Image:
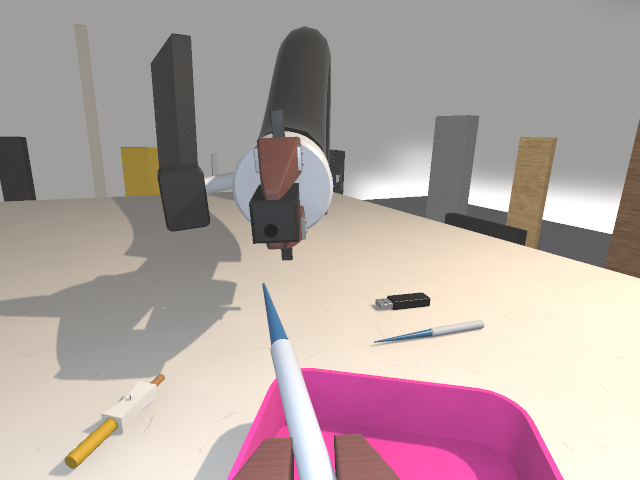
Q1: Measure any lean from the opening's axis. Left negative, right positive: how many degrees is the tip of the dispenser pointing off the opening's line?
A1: -11.0°
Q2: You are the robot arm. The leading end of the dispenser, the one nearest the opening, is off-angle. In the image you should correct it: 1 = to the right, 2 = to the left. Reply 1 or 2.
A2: 1
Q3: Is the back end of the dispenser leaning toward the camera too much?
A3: Yes
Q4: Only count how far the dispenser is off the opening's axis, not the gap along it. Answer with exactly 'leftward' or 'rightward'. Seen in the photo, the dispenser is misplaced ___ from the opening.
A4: rightward
